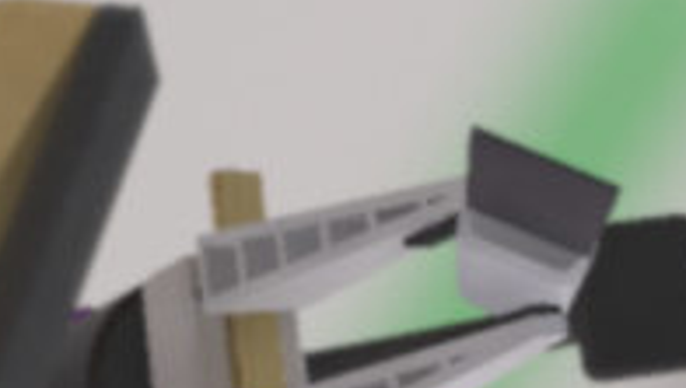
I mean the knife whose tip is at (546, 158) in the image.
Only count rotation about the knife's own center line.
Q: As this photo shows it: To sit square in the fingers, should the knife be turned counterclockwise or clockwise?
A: Counterclockwise
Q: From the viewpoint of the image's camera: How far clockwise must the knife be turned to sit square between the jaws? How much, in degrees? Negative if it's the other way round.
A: -31
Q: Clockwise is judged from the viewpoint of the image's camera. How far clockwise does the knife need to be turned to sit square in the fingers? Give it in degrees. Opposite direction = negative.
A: -31
